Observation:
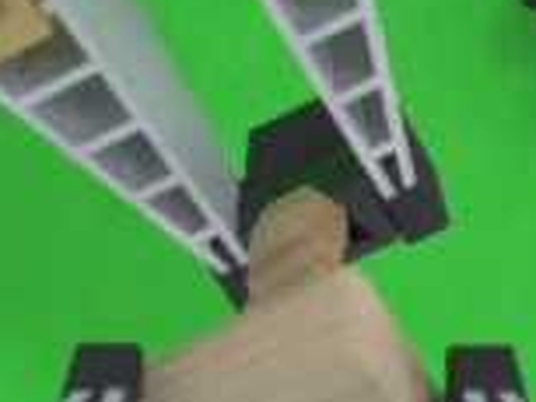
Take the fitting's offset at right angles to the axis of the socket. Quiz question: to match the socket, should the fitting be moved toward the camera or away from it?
Away from it

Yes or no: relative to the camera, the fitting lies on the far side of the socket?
No

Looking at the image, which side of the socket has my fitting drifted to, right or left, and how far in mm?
Left, 4 mm

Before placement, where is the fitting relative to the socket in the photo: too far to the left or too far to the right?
It's too far to the left.

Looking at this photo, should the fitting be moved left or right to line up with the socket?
It should be moved right.
